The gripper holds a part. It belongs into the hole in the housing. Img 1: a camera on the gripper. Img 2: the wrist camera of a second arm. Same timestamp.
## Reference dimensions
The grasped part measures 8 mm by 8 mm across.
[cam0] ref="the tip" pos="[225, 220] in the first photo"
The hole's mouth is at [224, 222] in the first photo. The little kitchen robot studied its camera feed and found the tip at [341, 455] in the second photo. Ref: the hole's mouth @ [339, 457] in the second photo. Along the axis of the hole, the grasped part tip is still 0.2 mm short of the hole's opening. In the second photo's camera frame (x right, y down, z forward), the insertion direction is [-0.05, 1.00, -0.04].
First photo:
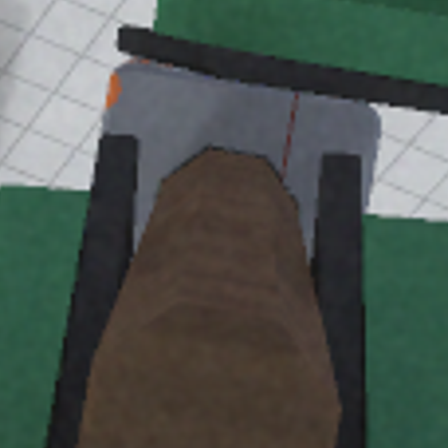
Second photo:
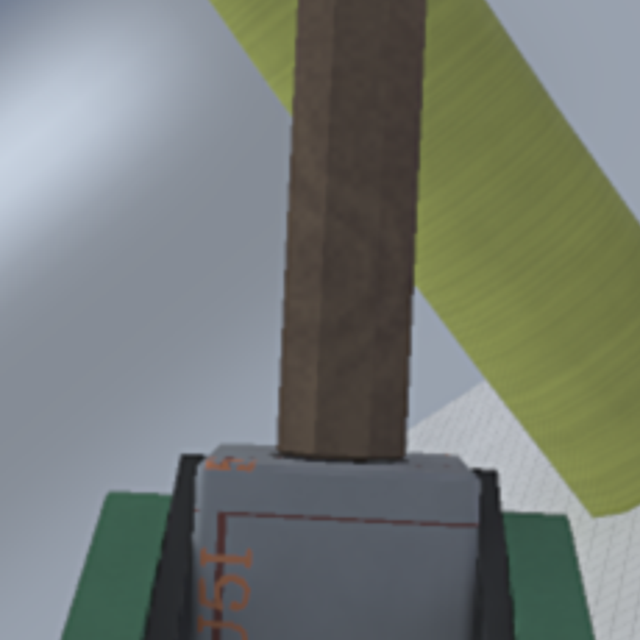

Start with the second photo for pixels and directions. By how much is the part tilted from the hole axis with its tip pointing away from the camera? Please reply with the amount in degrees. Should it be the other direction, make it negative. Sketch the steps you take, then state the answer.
If it were straight, the part would be seen about 86° from end-on
It's seen about 86° from end-on
Its back end leans 86 - 86 = 0°
Answer: 0
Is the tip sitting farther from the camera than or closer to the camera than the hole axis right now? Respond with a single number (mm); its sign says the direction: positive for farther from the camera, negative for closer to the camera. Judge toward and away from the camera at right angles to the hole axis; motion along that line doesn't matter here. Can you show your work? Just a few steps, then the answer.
Tip at [341, 455], hole at [339, 457]
Gap along the axis ≈ 0.2 mm
Pushed straight in, it lands at [340, 457]
Its miss has a component of 0.0 px closer to the camera
Scale that way ≈ 1.23 px/mm
Offset = 0.0 / 1.23 = 0.0 mm
Answer: 0.0
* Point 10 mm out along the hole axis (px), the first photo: [223, 239]
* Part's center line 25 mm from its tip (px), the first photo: [221, 268]
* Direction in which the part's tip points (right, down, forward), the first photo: [0.04, 0.03, 1.00]
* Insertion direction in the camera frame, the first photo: [0.04, 0.03, 1.00]
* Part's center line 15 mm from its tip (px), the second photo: [352, 213]
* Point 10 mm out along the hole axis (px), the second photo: [346, 296]
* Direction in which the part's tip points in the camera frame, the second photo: [-0.05, 1.00, -0.04]
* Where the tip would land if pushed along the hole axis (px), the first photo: [225, 220]
